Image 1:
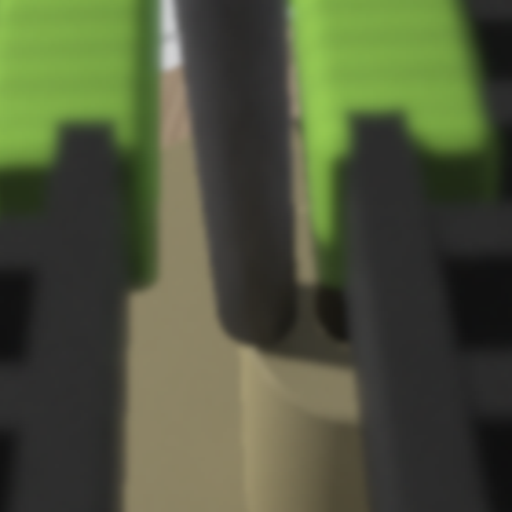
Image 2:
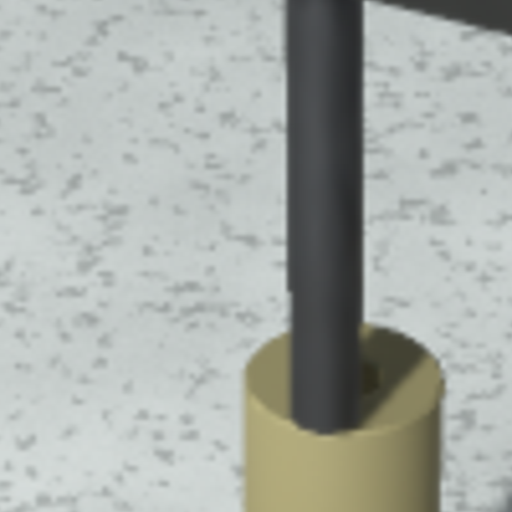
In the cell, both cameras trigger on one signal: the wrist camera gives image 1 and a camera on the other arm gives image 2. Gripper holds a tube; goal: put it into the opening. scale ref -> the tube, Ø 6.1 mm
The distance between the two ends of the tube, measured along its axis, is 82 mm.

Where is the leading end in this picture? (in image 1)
(257, 307)
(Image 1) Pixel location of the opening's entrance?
(356, 303)
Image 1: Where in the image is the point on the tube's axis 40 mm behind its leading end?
(231, 16)
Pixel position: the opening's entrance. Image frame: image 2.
(343, 374)
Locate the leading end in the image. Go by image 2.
(325, 412)
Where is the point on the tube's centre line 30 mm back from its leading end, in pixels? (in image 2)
(324, 104)
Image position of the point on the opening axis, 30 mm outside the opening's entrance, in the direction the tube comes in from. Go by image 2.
(346, 67)
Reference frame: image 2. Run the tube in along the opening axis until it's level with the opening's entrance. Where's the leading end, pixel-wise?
(325, 423)
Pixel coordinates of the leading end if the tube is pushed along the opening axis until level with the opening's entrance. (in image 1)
(257, 313)
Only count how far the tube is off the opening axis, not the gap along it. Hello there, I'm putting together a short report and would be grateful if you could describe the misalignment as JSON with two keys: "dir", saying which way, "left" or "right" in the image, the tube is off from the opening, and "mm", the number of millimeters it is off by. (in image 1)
{"dir": "left", "mm": 7.2}
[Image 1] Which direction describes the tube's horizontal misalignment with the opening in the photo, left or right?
Left
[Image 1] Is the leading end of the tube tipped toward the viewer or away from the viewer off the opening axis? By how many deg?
0°
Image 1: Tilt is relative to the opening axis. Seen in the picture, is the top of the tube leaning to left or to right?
left
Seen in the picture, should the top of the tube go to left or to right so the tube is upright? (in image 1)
right
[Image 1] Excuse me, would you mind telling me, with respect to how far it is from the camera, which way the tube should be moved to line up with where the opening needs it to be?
Farther from the camera
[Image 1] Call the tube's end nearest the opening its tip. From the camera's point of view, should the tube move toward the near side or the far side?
Toward the far side.
